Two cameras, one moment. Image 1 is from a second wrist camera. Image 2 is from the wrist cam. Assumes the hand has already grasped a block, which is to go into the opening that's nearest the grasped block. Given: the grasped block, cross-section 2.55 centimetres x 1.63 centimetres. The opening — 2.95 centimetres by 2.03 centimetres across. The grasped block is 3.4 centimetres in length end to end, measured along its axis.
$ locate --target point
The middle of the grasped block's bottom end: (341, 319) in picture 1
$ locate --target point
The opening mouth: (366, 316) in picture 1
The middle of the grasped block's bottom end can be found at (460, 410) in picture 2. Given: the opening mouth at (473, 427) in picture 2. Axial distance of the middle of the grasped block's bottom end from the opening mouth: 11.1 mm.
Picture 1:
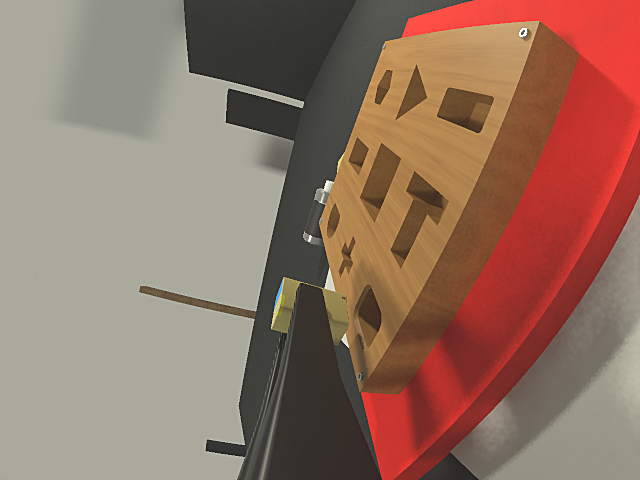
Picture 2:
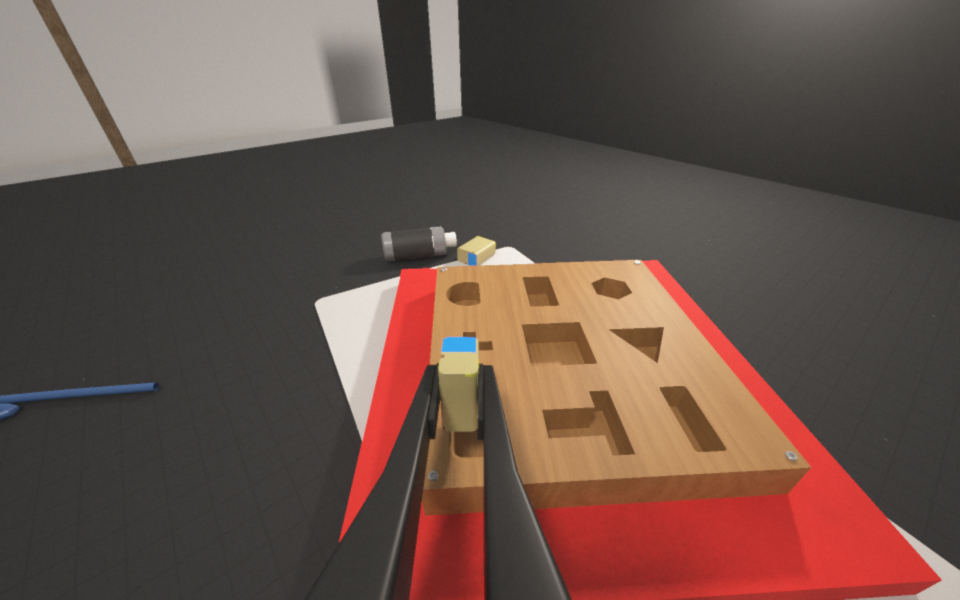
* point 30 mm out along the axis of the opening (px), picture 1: (309, 306)
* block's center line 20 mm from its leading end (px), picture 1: (304, 309)
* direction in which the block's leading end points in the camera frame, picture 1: [0.94, 0.29, 0.16]
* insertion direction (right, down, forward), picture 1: [0.94, 0.23, 0.24]
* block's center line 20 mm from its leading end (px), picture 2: (460, 378)
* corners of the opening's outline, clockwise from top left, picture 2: (453, 404), (491, 402), (497, 453), (452, 455)
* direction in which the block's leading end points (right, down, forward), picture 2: [-0.01, 0.87, 0.49]
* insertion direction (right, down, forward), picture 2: [0.01, 0.82, 0.58]
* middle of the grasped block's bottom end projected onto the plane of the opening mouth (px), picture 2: (461, 424)
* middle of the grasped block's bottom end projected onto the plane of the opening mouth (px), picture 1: (361, 323)

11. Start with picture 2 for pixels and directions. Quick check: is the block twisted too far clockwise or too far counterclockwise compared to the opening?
clockwise

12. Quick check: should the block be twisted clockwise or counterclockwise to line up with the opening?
counterclockwise

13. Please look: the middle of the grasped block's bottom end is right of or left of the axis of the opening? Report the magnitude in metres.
0.0058 m left

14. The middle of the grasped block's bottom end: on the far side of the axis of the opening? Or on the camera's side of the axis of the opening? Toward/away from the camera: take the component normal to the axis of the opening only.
far side

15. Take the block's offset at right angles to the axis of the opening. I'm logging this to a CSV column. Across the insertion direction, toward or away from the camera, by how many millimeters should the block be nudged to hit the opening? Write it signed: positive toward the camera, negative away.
1.8

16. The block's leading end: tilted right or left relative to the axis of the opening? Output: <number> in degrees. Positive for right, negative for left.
-1.3

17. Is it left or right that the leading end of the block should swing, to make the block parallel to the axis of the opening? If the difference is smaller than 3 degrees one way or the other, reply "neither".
neither

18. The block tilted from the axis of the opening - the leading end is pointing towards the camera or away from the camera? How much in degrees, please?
5.5 degrees towards

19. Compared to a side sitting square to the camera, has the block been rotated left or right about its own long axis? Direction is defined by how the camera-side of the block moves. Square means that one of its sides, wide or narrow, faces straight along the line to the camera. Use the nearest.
left

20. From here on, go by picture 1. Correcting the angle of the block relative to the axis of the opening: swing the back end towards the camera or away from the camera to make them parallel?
towards

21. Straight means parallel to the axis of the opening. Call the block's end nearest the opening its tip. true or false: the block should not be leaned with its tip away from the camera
false
